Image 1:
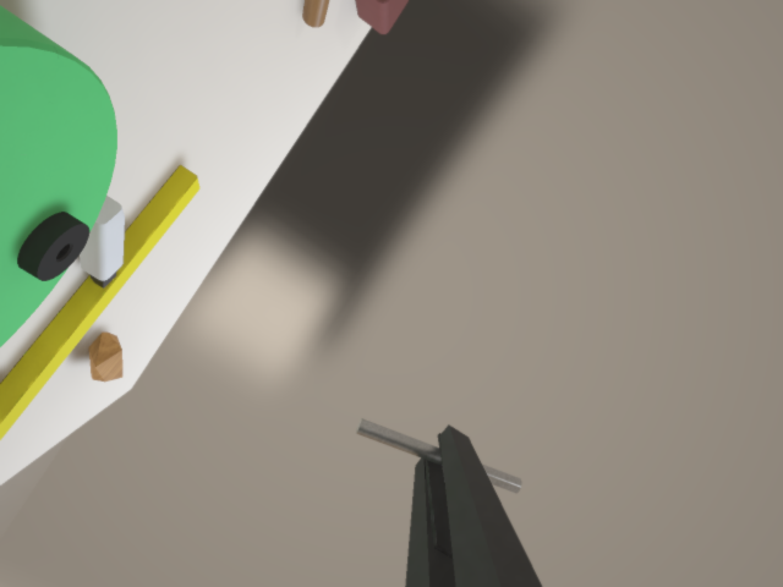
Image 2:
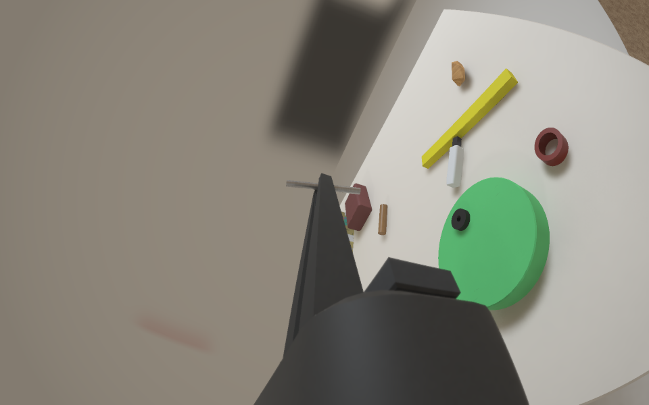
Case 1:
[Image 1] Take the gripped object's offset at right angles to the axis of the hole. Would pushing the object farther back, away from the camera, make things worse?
No

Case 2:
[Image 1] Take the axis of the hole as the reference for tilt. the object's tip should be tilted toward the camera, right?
yes

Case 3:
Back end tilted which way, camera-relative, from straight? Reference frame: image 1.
Toward the camera.

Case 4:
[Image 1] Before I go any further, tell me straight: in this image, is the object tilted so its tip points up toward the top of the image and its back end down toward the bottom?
No

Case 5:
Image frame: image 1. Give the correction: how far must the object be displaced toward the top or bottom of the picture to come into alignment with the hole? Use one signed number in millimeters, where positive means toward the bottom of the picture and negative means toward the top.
+1.6 mm
